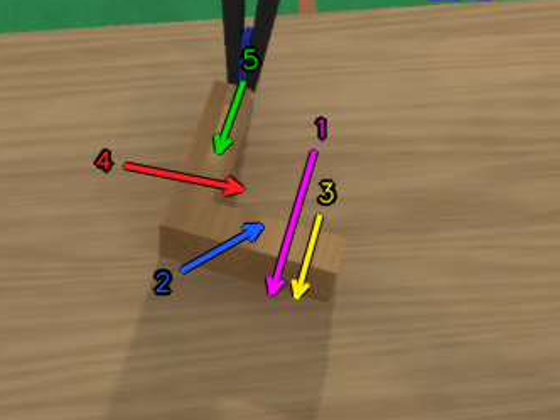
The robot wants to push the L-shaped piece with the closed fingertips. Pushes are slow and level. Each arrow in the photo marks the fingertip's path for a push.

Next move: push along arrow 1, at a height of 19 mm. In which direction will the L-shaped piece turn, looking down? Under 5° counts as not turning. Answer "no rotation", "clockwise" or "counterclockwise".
clockwise
